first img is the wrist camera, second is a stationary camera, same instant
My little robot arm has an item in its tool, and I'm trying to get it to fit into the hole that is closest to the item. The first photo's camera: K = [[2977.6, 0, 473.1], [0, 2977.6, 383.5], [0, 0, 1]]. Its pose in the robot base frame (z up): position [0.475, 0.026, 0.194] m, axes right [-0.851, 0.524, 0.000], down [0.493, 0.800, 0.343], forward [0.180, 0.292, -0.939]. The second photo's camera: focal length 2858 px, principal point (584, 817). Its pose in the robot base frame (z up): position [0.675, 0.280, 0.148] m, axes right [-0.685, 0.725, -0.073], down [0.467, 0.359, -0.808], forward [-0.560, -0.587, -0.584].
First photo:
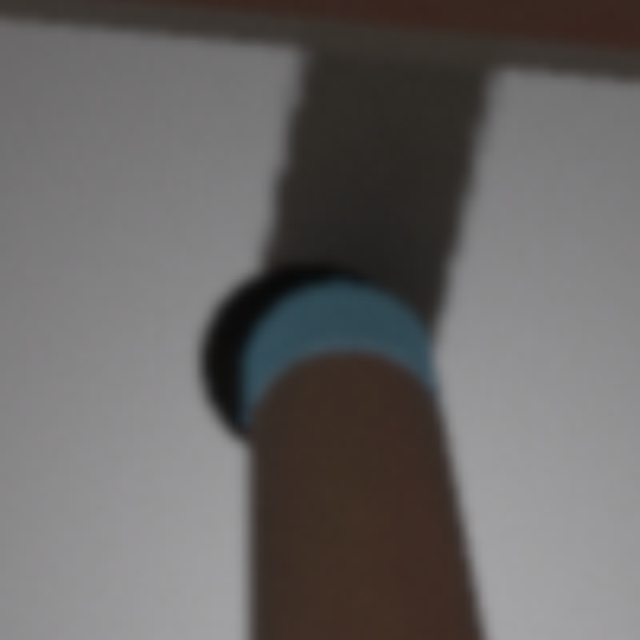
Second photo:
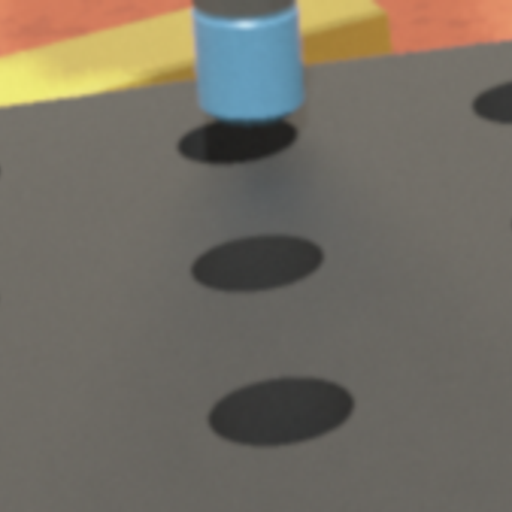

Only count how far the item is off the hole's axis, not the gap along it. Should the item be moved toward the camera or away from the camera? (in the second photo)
toward the camera
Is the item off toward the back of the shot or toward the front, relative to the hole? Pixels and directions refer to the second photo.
Toward the back
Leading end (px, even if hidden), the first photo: (340, 370)
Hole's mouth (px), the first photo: (307, 365)
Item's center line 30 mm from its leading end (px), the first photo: (362, 599)
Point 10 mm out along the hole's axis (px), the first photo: (297, 431)
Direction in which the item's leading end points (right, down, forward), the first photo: [-0.07, -0.34, 0.94]
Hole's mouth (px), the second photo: (237, 139)
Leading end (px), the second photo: (252, 109)
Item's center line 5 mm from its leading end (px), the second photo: (248, 59)
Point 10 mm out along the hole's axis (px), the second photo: (222, 40)
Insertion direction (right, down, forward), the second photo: [0.07, 0.81, 0.58]
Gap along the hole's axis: 2.6 mm
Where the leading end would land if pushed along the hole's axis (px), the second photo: (255, 134)
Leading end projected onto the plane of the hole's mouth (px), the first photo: (342, 354)
